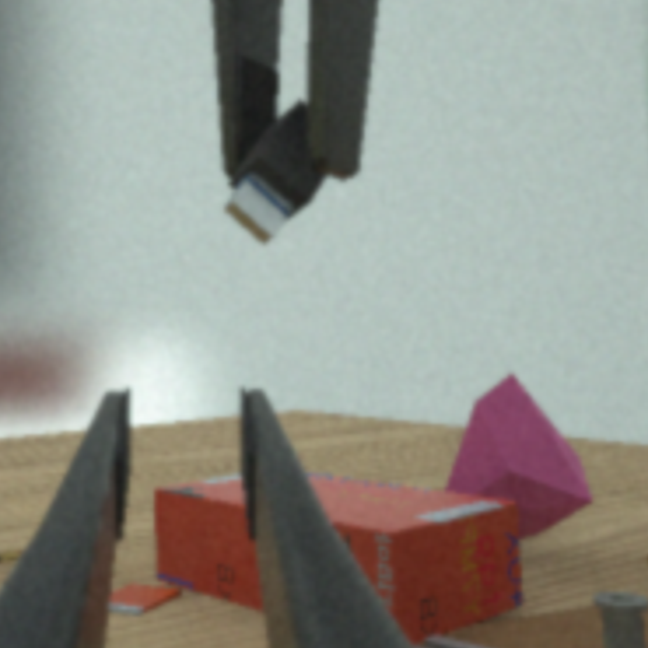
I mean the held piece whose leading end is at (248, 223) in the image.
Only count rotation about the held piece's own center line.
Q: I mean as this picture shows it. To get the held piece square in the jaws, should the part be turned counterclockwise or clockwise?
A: Clockwise
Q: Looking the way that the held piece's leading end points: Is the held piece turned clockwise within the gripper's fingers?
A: Yes
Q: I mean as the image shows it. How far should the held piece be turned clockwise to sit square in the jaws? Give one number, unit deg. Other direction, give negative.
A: 27
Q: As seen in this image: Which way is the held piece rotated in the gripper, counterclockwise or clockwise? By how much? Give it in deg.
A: Counterclockwise, 27 degrees
